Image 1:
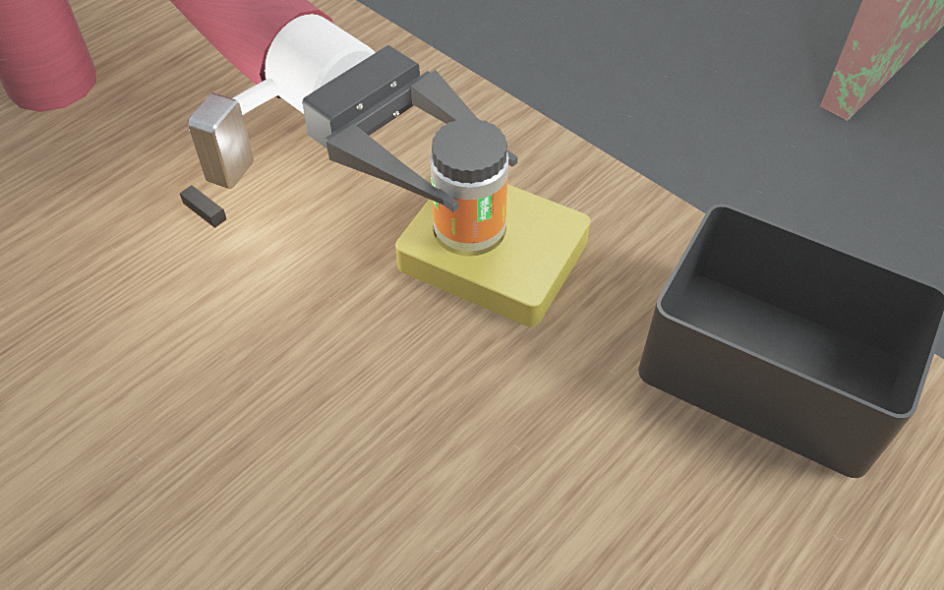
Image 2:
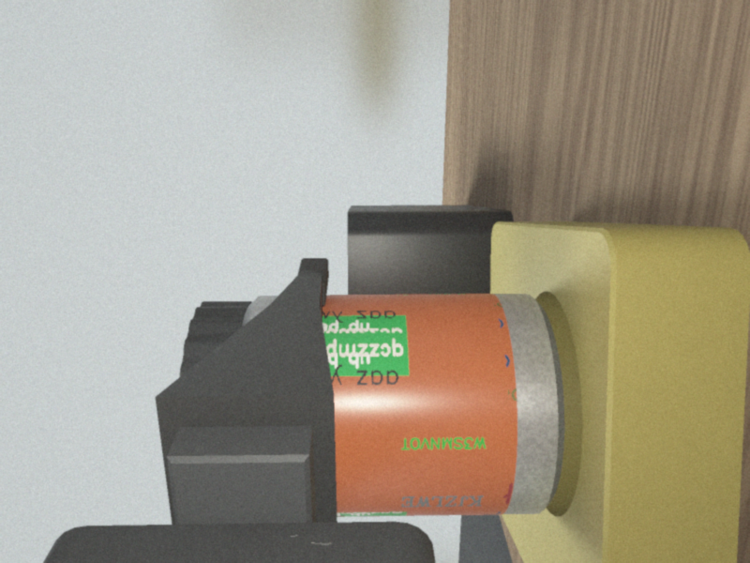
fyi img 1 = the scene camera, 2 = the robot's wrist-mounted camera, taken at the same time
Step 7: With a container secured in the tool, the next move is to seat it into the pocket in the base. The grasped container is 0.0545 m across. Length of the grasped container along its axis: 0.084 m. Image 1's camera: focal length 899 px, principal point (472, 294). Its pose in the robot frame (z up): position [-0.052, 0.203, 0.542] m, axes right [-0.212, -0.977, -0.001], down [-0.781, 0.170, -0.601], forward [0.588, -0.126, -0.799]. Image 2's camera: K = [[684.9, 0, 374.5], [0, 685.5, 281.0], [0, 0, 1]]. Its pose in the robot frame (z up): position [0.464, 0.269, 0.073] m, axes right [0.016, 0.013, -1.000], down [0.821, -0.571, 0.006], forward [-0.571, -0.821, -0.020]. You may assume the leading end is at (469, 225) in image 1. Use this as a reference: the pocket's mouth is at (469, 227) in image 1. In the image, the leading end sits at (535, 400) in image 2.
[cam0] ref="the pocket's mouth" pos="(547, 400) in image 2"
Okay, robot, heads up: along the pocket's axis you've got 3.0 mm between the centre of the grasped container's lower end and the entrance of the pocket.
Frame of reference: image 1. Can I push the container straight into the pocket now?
Yes. It's lined up and straight, so guide it straight in.
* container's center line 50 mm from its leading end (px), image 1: (469, 178)
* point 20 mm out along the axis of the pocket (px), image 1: (469, 209)
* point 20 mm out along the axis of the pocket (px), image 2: (468, 401)
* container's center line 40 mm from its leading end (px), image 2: (377, 402)
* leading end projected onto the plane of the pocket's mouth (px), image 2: (547, 400)
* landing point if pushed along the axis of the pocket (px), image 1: (469, 227)
